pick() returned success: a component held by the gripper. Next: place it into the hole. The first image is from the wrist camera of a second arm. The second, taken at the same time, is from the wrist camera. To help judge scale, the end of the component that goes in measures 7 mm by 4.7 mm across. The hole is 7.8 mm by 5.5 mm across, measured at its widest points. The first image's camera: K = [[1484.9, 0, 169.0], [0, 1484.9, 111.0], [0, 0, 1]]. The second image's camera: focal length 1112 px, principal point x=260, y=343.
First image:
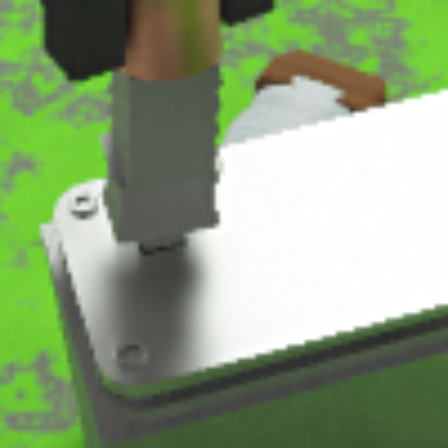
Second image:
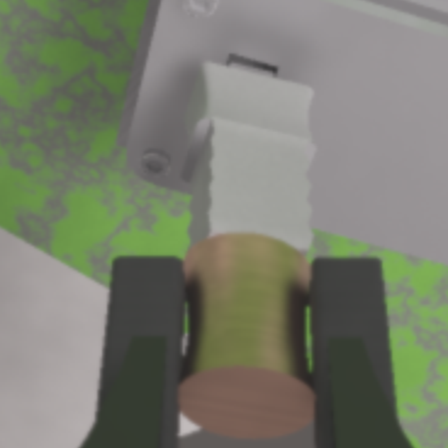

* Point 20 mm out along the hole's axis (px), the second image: x=236, y=154
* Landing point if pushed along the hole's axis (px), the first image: x=160, y=239
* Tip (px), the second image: x=247, y=78
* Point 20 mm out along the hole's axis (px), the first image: x=150, y=156
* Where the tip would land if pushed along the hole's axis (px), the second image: x=248, y=75
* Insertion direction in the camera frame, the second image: [0.09, -0.74, 0.66]

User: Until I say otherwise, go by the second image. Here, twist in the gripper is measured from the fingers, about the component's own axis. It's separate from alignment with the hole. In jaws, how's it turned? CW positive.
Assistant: +16°
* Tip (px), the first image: x=159, y=236
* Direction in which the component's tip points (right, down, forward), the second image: [-0.01, -0.77, 0.64]
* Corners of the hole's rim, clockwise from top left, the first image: x=133, y=231, x=178, y=220, x=187, y=243, x=142, y=255
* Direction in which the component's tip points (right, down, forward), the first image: [-0.02, 0.72, 0.69]

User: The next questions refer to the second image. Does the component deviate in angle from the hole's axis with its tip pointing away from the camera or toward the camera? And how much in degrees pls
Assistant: Toward, 1°
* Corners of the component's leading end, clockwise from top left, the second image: x=230, y=61, x=273, y=72, x=264, y=95, x=222, y=84
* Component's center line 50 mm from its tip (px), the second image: x=247, y=315
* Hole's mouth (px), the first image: x=160, y=237
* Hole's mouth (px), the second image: x=249, y=74
